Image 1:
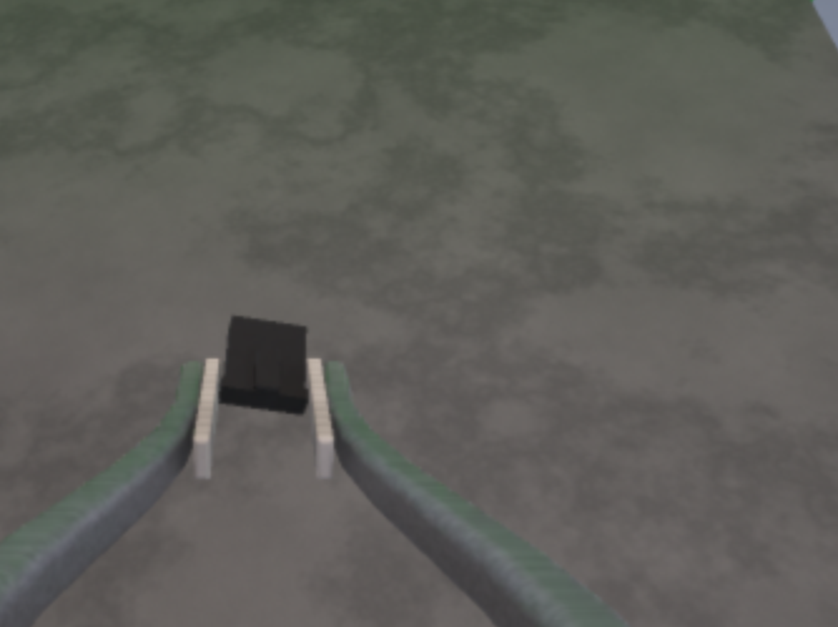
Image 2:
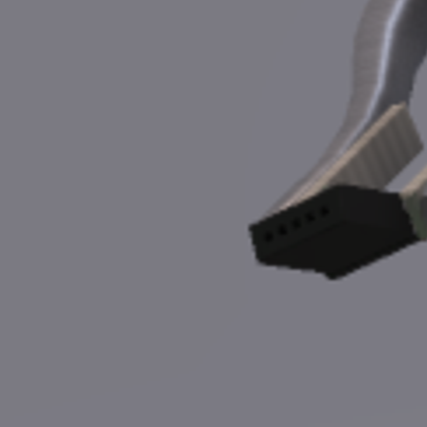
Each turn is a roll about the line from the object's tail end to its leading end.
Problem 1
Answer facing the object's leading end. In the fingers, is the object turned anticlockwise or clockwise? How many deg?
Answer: anticlockwise, 10 degrees

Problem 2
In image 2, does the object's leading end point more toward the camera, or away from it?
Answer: toward
